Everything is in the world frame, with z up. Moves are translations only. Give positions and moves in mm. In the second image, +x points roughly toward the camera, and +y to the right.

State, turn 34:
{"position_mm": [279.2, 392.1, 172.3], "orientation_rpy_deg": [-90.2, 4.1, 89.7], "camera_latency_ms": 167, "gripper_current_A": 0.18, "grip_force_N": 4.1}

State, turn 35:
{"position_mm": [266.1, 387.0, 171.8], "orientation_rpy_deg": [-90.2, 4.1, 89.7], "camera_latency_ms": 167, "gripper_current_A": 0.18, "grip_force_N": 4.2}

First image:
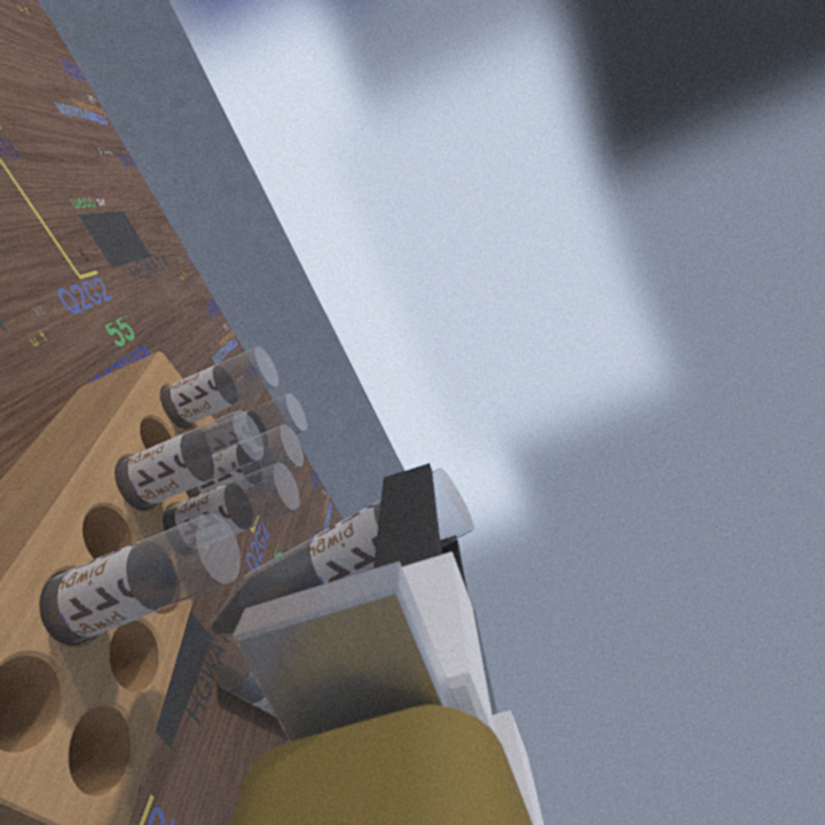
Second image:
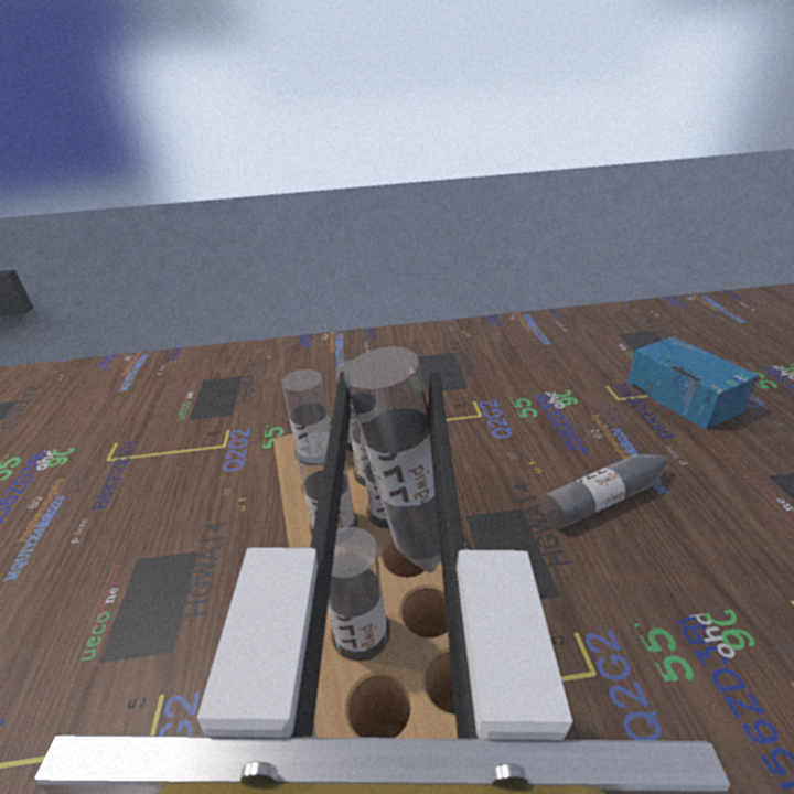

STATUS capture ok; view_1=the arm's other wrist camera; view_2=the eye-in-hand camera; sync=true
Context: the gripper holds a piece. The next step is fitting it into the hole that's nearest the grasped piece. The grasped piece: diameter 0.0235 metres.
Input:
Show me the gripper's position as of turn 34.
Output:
[279.2, 392.1, 172.3]
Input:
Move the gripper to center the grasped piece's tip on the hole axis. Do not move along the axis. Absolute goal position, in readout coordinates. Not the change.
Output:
[266.0, 385.6, 171.8]
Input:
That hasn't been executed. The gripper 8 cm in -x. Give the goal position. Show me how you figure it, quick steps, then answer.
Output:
Now at [266.1, 387.0, 171.8]
Move by [-80.0, 0.0, 0.0]
x: 266.1 - 80.0 = 186.1
y: 387.0 + 0.0 = 387.0
z: 171.8 + 0.0 = 171.8
So: [186.1, 387.0, 171.8]
